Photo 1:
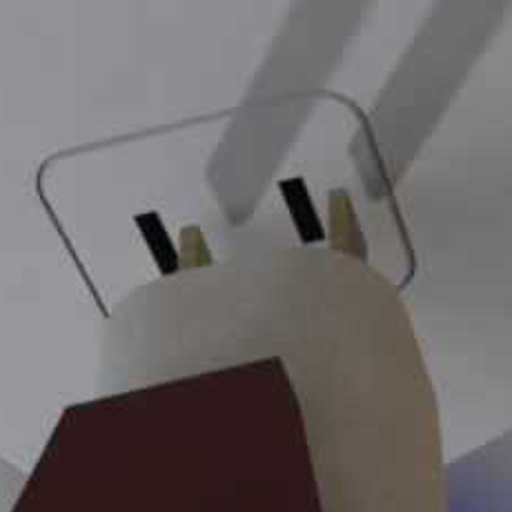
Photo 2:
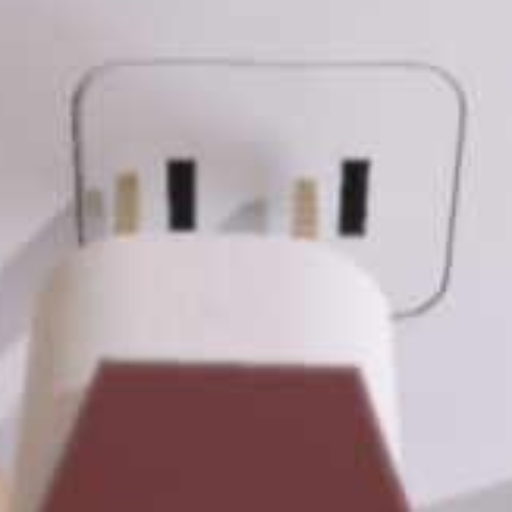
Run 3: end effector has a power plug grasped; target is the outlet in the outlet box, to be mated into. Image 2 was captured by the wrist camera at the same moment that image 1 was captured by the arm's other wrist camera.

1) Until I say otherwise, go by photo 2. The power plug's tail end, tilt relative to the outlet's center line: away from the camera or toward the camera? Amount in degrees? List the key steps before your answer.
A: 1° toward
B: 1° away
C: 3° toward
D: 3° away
If it were straight, the power plug would be seen about 34° from end-on
It's seen about 37° from end-on
Its tail end leans 37 - 34 = 3° away from the camera, so its tip points toward the camera
Answer: D

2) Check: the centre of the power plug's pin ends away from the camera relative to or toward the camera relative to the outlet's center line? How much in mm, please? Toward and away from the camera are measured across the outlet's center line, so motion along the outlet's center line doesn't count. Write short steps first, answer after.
Photo 2: tip at [216, 208], outlet at [268, 198]
Photo 1: tip at [274, 234], outlet at [230, 227]
Let g be the gap along the axis, d the offset away from photo 2's camera, and s the offset to the right in photo 2
s ≈ -3.8 mm
In photo 2 it looks 0.4 mm out along the axis: 0.56 g + 0.83 d + 0.02 s = 0.4
In photo 1 it looks 0.2 mm out along the axis: 0.64 g - 0.69 d + 0.33 s = 0.2
Solving: g = 1.7 mm, d = -0.6 mm
Answer: 0.6 mm toward

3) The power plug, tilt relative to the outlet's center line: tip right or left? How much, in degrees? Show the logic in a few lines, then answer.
Tip at [216, 208]
10 mm back along its center line: [214, 296]
If it were straight, that would be at [220, 290]
The difference has a component of 6.1 px left
At about 14.4 px/mm, that's 6.1 / 14.4 = 0.4 mm
Its tail end leans asin(0.4 / 10) = 2° that way, so its tip points right
Answer: 2° right

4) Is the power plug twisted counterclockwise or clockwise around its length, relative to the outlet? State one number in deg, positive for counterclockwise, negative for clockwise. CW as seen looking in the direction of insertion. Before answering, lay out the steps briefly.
Across its tip, its midline runs from [119, 205] to [314, 210]
Matched to the outlet, that would run from [119, 205] to [314, 210]
So it's rolled about 0°
Answer: 0

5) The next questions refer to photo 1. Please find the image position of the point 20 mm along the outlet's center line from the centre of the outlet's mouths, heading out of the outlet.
[218, 397]

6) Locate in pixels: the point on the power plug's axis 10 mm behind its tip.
[273, 311]

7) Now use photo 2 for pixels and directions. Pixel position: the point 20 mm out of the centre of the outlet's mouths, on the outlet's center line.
[280, 369]

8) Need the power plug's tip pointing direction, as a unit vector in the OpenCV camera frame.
[-0.03, -0.74, 0.67]

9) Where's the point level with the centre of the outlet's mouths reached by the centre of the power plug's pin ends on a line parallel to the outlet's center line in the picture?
[216, 194]

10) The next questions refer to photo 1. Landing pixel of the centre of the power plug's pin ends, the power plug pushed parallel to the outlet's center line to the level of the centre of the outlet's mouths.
[274, 220]
